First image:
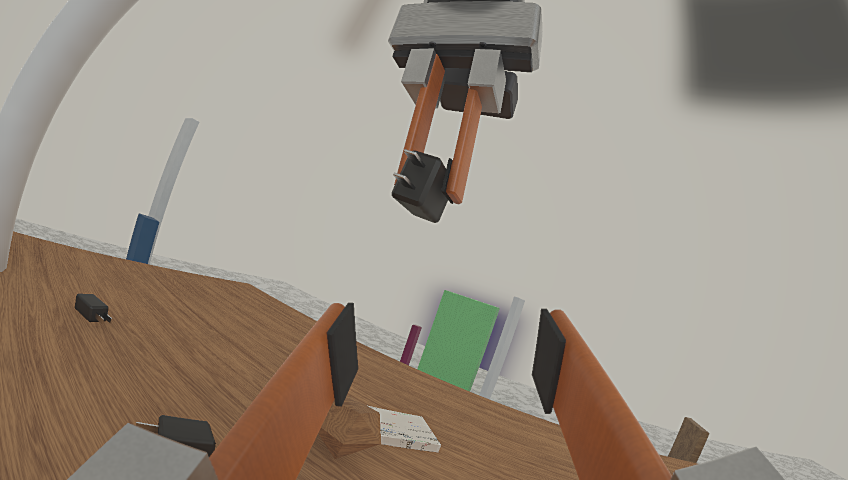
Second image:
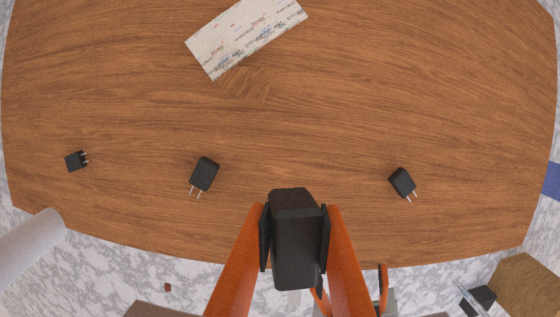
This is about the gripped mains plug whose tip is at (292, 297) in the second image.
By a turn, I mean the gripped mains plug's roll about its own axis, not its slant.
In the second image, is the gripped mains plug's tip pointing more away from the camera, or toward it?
Away

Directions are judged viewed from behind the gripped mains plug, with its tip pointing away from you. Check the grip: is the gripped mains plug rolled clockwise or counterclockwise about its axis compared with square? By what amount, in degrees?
Counterclockwise, 11 deg
